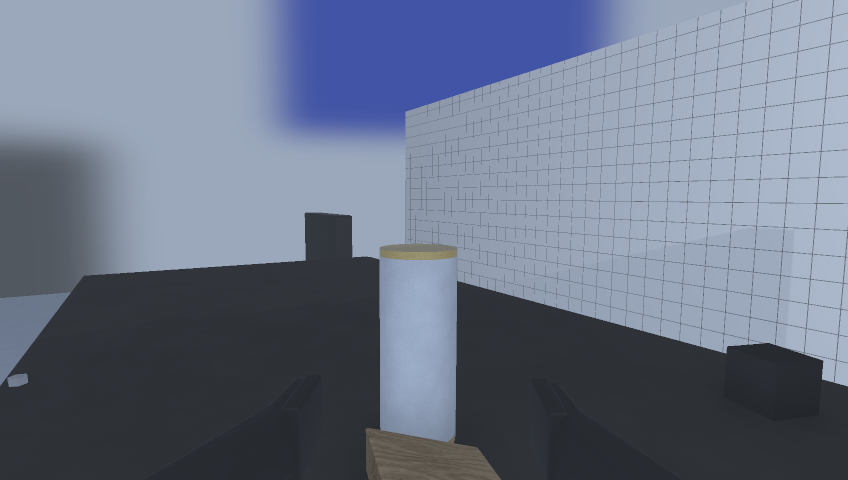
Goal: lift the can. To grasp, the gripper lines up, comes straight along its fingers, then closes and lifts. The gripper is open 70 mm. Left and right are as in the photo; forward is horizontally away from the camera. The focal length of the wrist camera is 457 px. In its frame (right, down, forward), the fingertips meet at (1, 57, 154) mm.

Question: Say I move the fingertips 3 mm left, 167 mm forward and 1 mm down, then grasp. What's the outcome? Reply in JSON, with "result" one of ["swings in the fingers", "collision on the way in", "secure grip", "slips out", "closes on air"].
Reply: {"result": "secure grip"}
